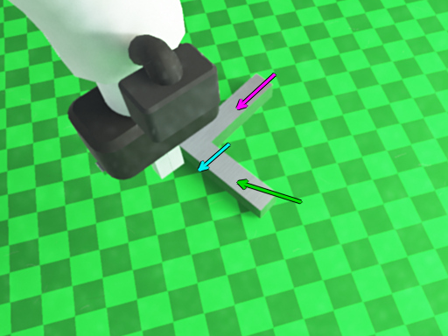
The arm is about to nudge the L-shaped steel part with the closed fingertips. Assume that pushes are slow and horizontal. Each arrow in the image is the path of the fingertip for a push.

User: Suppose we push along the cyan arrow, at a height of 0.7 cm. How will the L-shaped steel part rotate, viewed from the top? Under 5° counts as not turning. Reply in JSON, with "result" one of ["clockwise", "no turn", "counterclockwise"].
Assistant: {"result": "no turn"}
